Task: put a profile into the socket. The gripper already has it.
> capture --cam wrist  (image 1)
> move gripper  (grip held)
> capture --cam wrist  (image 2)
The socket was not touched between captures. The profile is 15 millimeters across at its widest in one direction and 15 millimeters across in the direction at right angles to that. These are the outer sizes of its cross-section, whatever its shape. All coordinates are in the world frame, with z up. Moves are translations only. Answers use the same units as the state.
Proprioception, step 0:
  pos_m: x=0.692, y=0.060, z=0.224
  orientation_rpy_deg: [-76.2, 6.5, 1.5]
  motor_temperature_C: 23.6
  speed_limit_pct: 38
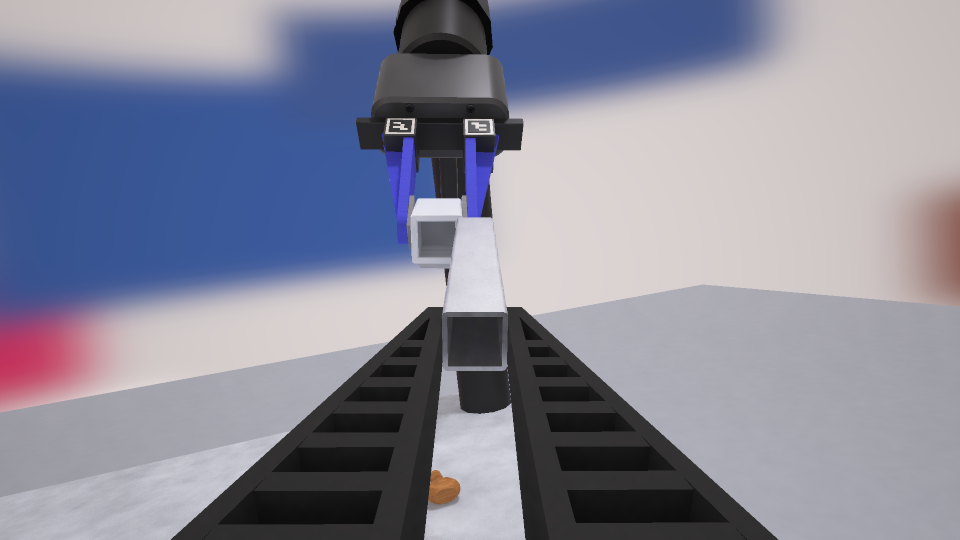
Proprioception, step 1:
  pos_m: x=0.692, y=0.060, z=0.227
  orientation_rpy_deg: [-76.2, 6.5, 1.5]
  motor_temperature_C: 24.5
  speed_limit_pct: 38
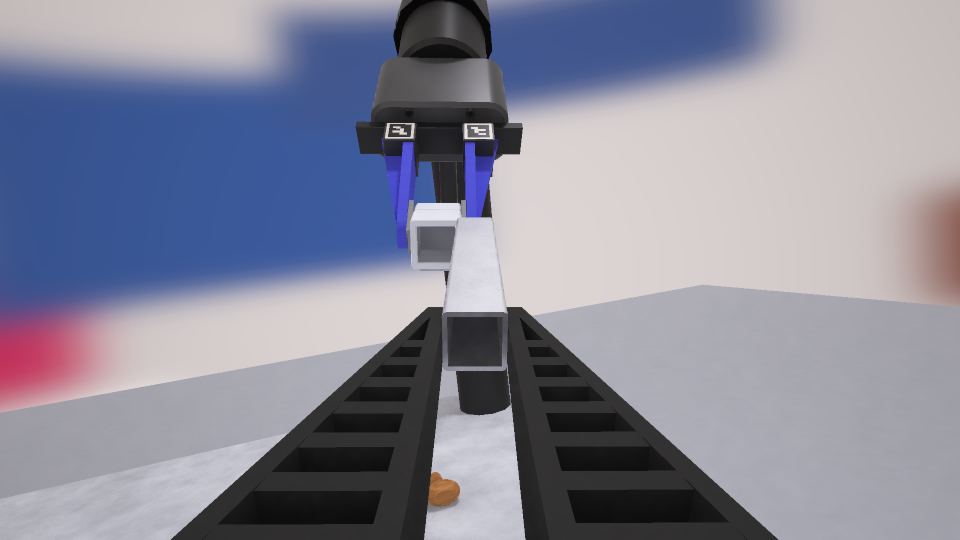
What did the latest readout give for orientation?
[-76.2, 6.5, 1.5]
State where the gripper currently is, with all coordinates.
x=0.692, y=0.060, z=0.227
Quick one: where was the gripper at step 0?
x=0.692, y=0.060, z=0.224
